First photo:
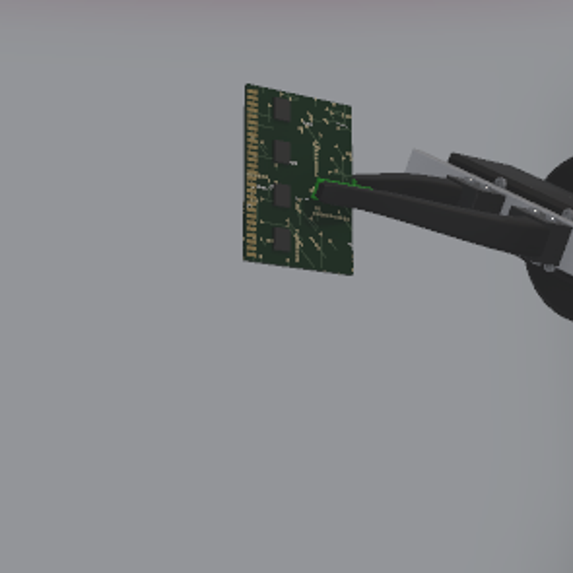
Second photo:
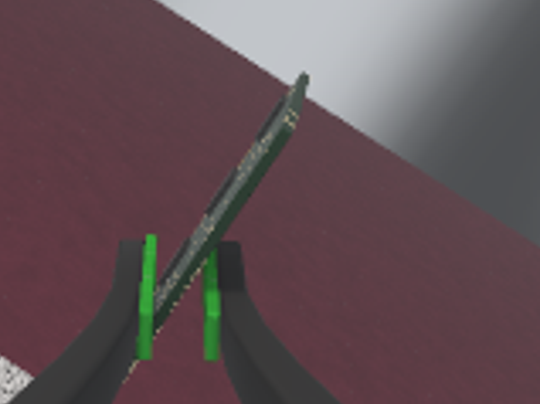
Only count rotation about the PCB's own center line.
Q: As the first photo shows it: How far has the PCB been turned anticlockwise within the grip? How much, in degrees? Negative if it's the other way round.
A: 30
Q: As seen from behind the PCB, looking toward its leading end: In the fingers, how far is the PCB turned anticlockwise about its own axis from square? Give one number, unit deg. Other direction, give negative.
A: -30
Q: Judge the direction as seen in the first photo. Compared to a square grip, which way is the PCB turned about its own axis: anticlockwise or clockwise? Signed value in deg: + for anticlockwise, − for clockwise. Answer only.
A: 30
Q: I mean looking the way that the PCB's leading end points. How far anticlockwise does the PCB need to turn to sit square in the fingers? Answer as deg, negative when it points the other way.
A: 30
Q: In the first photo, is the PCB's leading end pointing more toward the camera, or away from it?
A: Toward
